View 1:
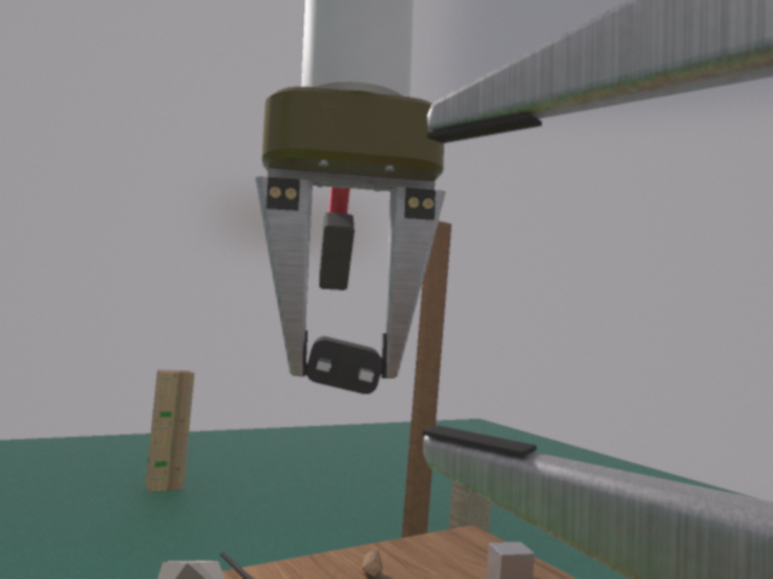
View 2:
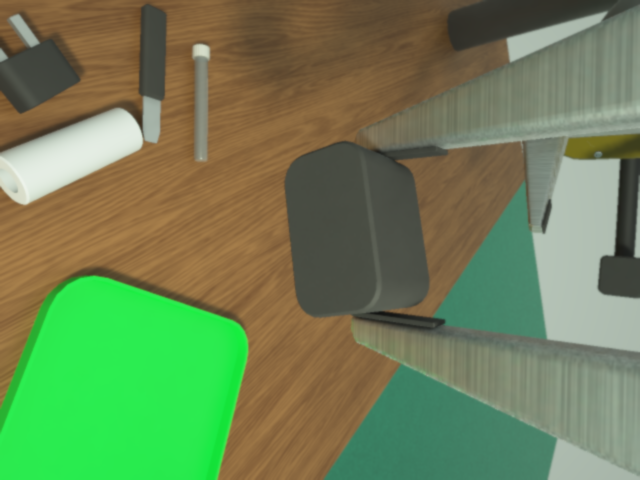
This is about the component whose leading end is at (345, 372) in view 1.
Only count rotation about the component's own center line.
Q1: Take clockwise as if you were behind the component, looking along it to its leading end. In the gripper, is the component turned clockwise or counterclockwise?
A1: Counterclockwise
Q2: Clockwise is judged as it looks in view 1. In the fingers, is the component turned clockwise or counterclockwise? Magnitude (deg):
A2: Clockwise, 12 deg
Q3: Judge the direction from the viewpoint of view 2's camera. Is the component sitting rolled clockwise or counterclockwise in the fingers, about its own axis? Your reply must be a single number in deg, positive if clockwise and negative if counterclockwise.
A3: -12
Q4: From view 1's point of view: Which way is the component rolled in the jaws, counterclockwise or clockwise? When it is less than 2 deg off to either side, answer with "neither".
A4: Clockwise
